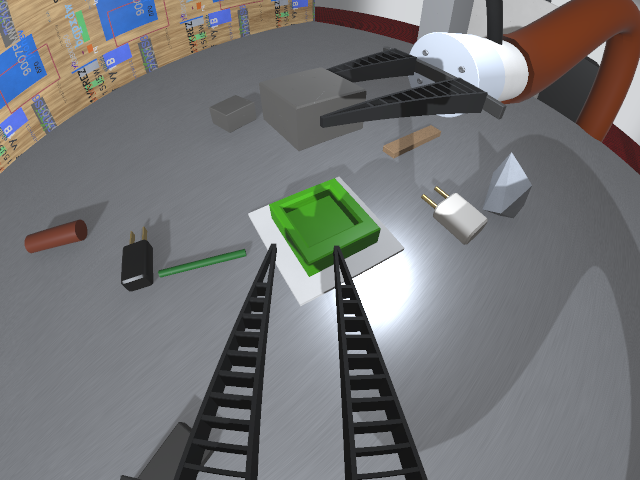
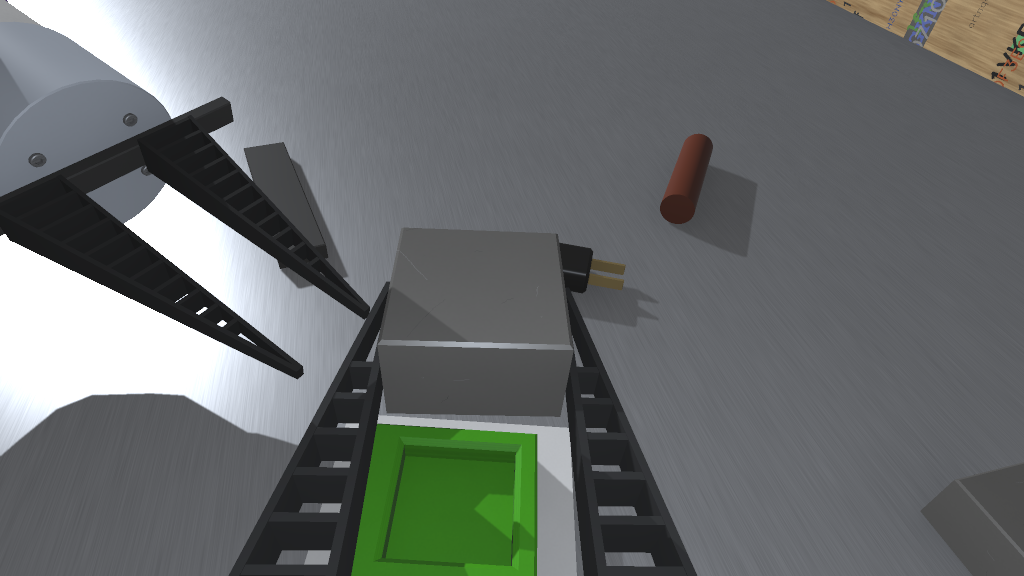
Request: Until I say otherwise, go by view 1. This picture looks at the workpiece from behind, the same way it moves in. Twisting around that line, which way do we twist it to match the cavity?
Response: Clockwise.
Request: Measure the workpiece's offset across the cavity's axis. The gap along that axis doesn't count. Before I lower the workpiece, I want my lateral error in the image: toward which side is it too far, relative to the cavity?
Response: The left.
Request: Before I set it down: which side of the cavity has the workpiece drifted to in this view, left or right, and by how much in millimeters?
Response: Left, 5 millimeters
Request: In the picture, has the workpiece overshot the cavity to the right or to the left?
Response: It has overshot to the left.
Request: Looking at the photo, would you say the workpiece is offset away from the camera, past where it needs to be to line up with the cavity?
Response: Yes
